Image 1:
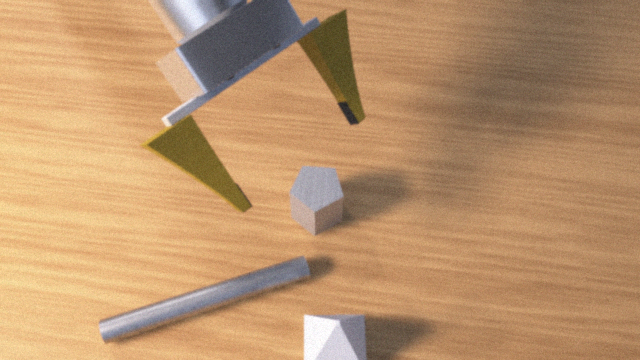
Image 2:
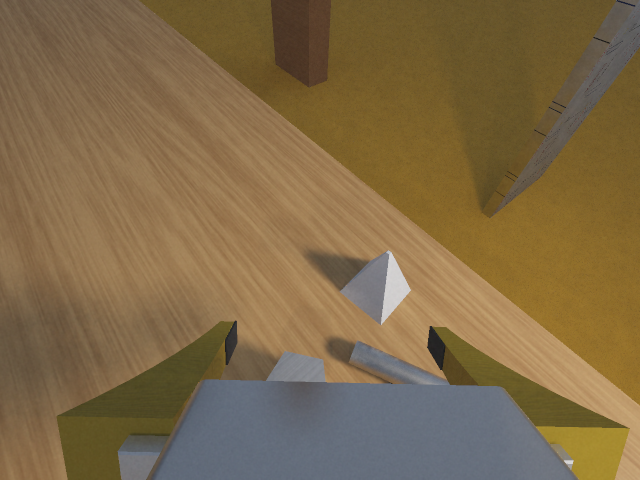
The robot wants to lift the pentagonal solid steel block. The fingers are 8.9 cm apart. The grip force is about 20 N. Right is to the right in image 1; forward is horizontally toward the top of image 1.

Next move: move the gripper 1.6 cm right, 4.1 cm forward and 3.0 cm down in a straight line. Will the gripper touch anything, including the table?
No.
